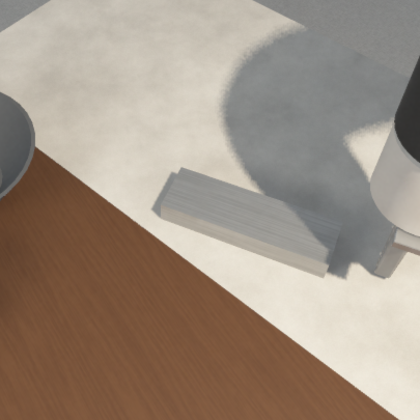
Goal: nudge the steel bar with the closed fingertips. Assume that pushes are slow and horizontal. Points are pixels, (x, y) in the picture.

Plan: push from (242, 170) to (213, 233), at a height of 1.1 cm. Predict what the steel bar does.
It slides, and turns counterclockwise by about 40° (seen from above).
